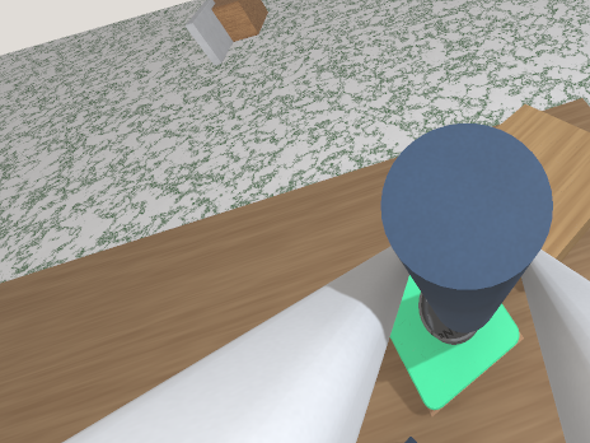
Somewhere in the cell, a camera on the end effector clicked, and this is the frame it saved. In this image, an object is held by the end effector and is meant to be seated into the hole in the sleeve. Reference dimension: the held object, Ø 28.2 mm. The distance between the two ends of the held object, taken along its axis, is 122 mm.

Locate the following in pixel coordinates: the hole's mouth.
(452, 302)

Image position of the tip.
(464, 295)

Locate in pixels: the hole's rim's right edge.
(483, 302)

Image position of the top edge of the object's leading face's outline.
(465, 261)

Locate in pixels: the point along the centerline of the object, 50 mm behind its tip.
(465, 275)

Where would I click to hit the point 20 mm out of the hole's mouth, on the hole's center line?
(451, 297)

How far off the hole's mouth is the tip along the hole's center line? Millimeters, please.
Can't tell exactly when looking along the axis: about 22 to 44 mm. A side view would help.

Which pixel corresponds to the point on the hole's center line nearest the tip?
(450, 295)

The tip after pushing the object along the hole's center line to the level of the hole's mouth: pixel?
(464, 303)

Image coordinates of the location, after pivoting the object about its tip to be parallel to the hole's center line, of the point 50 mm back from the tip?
(465, 275)

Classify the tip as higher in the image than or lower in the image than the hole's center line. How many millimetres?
0 mm
